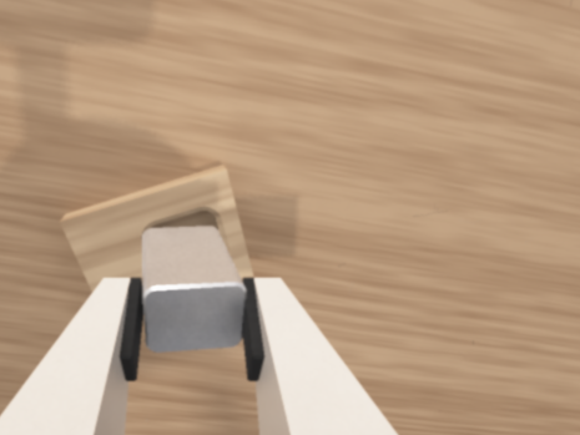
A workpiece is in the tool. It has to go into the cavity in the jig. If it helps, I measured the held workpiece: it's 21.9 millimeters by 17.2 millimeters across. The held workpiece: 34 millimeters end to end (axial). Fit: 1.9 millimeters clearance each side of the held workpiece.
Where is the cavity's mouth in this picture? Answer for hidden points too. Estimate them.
(186, 245)
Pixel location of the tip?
(181, 254)
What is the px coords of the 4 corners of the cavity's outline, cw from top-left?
(143, 229), (213, 208), (227, 260), (162, 280)
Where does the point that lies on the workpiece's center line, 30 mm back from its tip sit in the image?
(193, 310)
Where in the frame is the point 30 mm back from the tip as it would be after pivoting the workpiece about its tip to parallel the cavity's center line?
(185, 305)
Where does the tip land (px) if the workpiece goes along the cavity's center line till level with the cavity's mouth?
(178, 224)
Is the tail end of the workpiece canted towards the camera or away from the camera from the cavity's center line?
away
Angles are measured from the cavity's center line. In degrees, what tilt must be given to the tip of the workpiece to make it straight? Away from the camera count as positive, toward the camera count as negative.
+3°
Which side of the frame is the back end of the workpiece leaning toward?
Right
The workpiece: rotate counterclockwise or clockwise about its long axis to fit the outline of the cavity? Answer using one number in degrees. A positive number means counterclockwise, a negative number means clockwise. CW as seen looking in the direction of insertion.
17
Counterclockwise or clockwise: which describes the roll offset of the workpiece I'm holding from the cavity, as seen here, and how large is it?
Clockwise, 17°.
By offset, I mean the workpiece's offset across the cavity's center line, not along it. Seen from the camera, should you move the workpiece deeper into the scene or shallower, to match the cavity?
Deeper
